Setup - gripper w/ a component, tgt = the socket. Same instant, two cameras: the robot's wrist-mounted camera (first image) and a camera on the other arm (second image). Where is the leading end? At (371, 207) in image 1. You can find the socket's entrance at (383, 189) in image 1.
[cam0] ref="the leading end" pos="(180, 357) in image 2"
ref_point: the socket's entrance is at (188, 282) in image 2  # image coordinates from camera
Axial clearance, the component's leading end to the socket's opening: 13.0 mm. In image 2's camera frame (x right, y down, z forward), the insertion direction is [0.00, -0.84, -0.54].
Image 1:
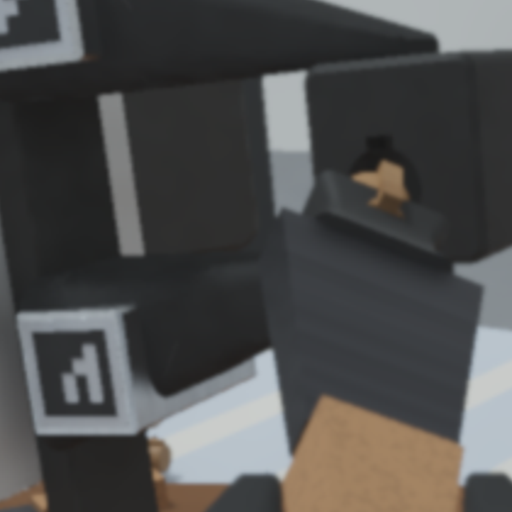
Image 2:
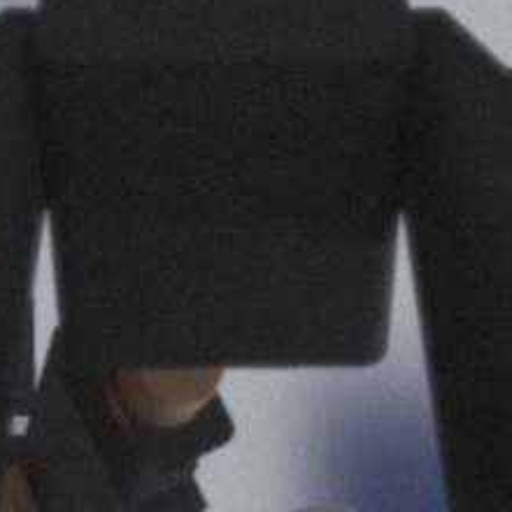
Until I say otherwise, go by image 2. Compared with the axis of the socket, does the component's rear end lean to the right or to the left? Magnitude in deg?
18° left
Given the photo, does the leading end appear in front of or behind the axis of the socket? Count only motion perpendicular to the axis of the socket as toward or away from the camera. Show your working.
Image 2: leading end at (180, 357), socket at (188, 282)
Image 1: leading end at (371, 207), socket at (383, 189)
Let g be the gap along the axis, d the offset away from image 2's camera, and s the offset to the right in image 2
s ≈ -0.8 mm
In image 2 it looks 6.2 mm out along the axis: 0.7 g - 0.71 d = 6.2
In image 1 it looks 1.7 mm out along the axis: 0.4 g - 0.9 d - 0.19 s = 1.7
Solving: g = 13.0 mm, d = 4.0 mm
Answer: Behind
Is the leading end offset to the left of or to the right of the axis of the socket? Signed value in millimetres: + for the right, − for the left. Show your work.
Leading end at (180, 357), socket at (188, 282)
Gap along the axis ≈ 13.0 mm
Pushed straight in, it lands at (177, 246)
Its miss has a component of 10.1 px to the left
Scale that way ≈ 12.65 px/mm
Offset = 10.1 / 12.65 = 0.8 mm
Answer: -0.8
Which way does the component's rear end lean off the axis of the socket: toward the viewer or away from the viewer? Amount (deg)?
22° away
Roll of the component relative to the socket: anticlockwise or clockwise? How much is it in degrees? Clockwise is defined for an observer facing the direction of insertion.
32° clockwise
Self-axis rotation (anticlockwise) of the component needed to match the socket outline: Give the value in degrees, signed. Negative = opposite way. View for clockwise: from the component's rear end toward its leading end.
+32
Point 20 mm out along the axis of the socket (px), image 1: (309, 208)
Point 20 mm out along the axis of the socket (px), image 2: (191, 449)
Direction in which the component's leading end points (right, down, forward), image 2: [0.32, -0.56, -0.76]
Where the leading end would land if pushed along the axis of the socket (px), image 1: (415, 195)
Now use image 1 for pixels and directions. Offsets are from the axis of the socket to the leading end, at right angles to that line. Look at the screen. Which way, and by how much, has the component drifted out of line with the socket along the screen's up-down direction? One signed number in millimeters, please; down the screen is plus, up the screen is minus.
+1.6 mm
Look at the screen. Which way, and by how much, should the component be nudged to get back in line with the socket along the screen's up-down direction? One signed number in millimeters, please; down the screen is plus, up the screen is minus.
-1.6 mm
